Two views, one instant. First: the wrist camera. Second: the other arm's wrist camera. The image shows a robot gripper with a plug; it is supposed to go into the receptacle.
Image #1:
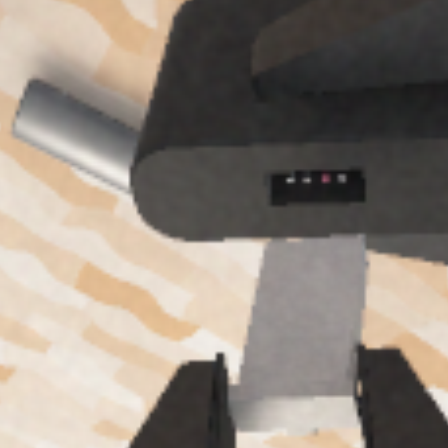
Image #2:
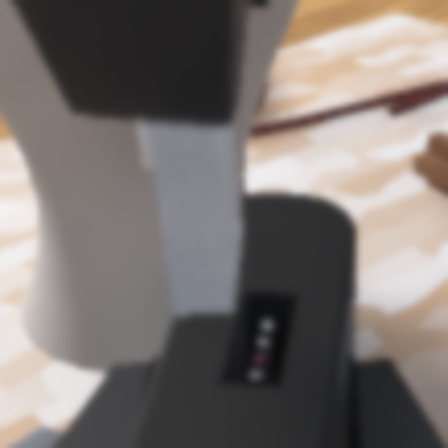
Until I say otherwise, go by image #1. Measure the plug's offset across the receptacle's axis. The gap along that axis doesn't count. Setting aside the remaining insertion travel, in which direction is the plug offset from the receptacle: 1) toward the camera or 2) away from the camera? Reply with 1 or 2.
2

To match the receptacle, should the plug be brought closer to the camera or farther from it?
Closer

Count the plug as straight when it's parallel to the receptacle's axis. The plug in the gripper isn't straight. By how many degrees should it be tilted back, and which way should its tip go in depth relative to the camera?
2.5°, tip away from the camera

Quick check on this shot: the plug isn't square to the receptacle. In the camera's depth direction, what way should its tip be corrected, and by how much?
Away from the camera, 2.5°

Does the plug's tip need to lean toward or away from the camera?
It needs to lean away from the camera.

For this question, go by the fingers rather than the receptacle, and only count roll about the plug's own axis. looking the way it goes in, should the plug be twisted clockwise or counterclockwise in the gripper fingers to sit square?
clockwise

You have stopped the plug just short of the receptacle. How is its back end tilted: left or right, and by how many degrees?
Left, 3.7°

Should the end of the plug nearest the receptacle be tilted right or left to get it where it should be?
left

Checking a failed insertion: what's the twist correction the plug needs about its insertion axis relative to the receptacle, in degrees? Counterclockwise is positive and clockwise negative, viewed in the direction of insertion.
-6.5°

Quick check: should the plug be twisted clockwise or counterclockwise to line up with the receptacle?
clockwise

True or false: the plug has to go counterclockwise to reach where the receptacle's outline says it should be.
False.
